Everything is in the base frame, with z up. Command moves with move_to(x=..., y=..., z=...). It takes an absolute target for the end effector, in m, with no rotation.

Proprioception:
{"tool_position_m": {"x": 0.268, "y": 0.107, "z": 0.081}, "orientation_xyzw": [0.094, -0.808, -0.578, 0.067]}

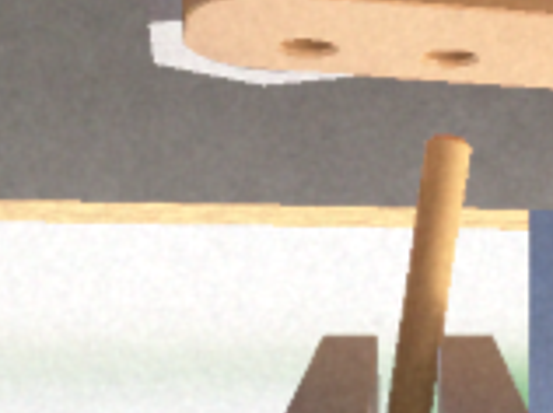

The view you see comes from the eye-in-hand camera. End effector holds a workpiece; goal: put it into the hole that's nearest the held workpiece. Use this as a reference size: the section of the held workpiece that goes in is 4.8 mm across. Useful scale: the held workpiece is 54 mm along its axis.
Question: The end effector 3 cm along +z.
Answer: move_to(x=0.268, y=0.107, z=0.111)

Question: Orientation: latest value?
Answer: [0.094, -0.808, -0.578, 0.067]
